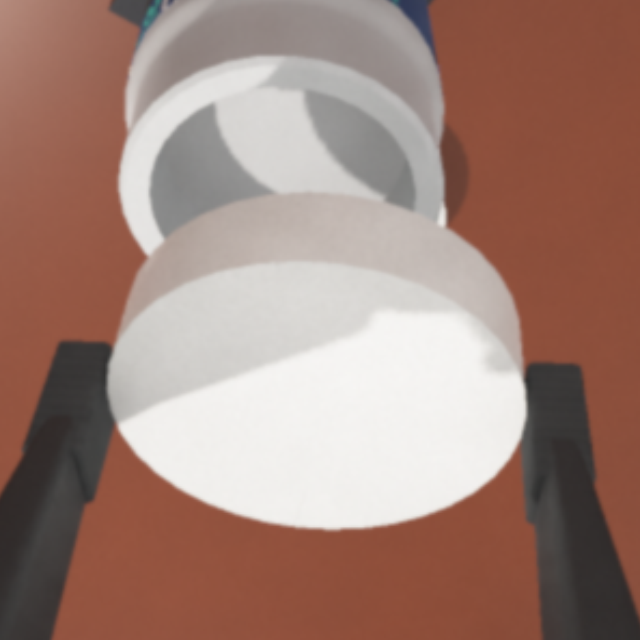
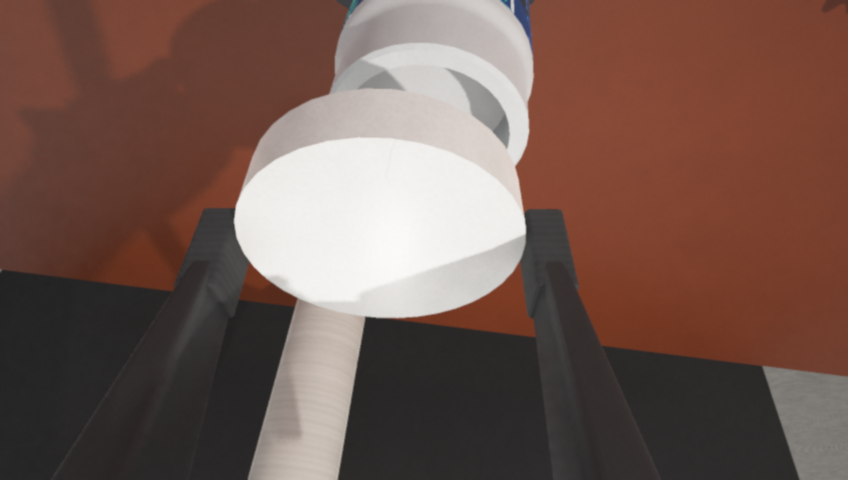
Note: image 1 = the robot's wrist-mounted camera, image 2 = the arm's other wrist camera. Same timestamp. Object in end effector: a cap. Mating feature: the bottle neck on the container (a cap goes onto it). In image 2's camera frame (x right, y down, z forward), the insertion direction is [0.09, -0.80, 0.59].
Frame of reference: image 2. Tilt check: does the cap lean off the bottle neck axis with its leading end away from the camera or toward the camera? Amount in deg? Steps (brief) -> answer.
Leading end at (386, 199)
10 mm back along its center line: (383, 235)
If it were straight, that would be at (379, 236)
The difference has a component of 1.4 px toward the camera
At about 2.8 px/mm, that's 1.4 / 2.8 = 0.5 mm
Its back end leans asin(0.5 / 10) = 3° that way, so its leading end points away from the camera
Answer: Away, 3°
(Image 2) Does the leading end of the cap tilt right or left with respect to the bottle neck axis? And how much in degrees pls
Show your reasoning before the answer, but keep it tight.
Leading end at (386, 199)
10 mm back along its center line: (383, 235)
If it were straight, that would be at (379, 236)
The difference has a component of 3.7 px right
At about 4.85 px/mm, that's 3.7 / 4.85 = 0.8 mm
Its back end leans asin(0.8 / 10) = 5° that way, so its leading end points left
Answer: Left, 5°
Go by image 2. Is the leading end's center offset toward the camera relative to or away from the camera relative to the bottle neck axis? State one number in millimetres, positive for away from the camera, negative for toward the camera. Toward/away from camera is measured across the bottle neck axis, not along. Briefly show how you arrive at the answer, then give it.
Image 2: leading end at (386, 199), bottle neck at (425, 137)
Image 1: leading end at (323, 341), bottle neck at (283, 201)
Let g be the gap along the axis, d the offset away from image 2's camera, and s the offset to the right in image 2
s ≈ -7.0 mm
In image 2 it looks 14.5 mm out along the axis: 0.68 g + 0.74 d + 0.03 s = 14.5
In image 1 it looks 20.2 mm out along the axis: 0.62 g - 0.78 d - 0.07 s = 20.2
Solving: g = 26.3 mm, d = -4.3 mm
Answer: -4.3
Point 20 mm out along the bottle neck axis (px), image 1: (280, 285)
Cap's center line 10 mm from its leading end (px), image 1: (318, 394)
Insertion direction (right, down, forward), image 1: [-0.04, -0.66, 0.75]
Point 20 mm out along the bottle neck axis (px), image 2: (418, 195)
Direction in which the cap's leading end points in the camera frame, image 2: [0.00, -0.78, 0.63]
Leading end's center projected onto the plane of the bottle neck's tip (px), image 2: (400, 119)
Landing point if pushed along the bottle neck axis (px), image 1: (322, 226)
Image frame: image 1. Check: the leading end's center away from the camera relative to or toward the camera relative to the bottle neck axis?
Away
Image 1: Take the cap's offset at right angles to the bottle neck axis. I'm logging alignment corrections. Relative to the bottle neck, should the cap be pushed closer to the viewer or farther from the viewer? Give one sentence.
It should be pushed closer to the viewer.
